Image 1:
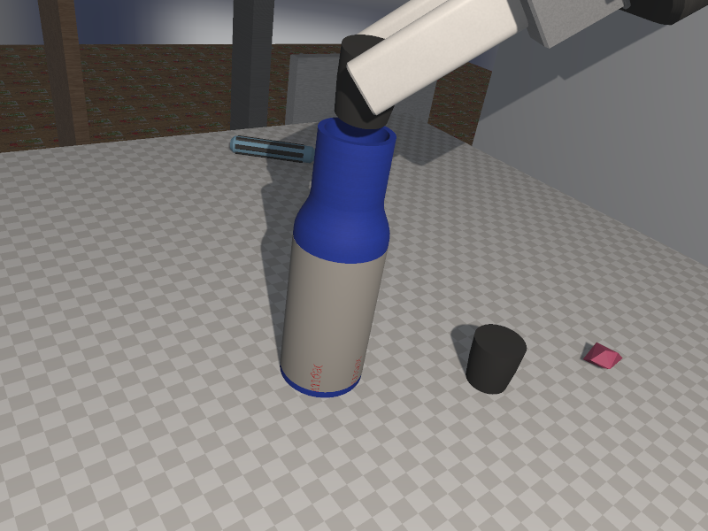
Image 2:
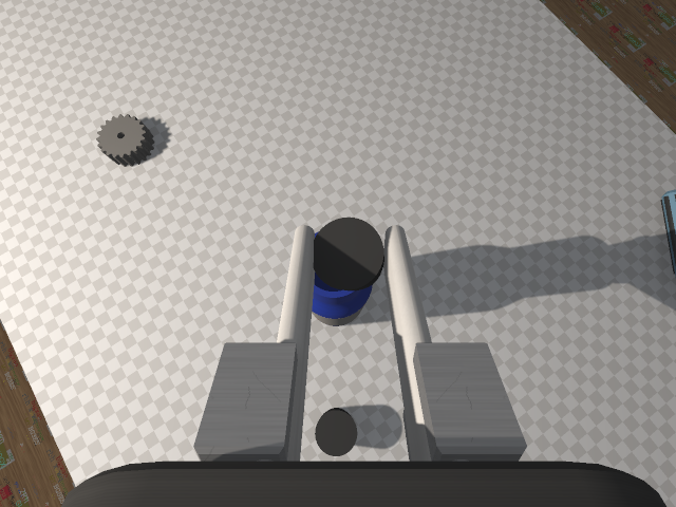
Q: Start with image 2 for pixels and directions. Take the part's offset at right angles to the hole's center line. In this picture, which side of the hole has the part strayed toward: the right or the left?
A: It has strayed toward the right.
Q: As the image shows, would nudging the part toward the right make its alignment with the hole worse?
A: Yes
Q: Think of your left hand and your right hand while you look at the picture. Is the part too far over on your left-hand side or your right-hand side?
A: It's too far over on the right-hand side.
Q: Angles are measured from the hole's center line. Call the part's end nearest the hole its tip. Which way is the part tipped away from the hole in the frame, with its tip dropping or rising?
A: rising
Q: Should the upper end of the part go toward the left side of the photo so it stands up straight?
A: No
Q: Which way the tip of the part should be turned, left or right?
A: It should be turned to the left.
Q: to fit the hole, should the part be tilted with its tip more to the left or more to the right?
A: left
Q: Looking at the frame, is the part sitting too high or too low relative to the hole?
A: Too low
